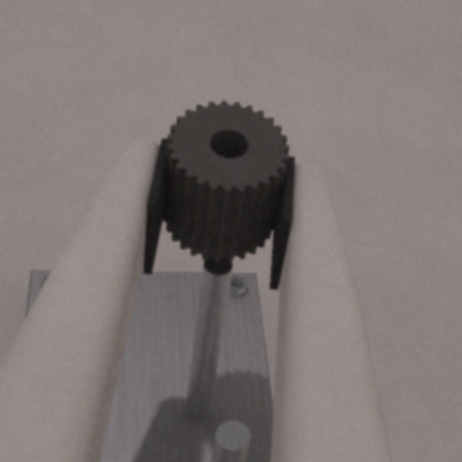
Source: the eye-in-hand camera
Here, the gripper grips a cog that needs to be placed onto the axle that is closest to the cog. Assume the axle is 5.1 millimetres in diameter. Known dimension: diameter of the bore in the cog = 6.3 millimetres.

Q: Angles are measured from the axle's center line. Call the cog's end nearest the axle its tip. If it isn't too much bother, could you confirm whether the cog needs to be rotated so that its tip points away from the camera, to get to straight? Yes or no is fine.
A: No
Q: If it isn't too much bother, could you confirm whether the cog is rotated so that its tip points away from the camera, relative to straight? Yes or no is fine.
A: Yes
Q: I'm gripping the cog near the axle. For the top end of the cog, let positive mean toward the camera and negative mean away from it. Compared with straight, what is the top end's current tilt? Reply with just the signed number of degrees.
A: 9
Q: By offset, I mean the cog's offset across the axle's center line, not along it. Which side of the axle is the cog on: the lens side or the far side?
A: the far side
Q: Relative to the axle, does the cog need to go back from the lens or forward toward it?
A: Forward toward the lens, 7.3 mm.
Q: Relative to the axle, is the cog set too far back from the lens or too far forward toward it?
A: Too far back from the lens, 7.3 mm.
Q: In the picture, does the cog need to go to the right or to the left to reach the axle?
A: It needs to go to the right.
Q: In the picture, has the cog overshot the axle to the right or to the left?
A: It has overshot to the left.
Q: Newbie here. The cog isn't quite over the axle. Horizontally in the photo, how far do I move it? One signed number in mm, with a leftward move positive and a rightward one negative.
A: -0.9 mm
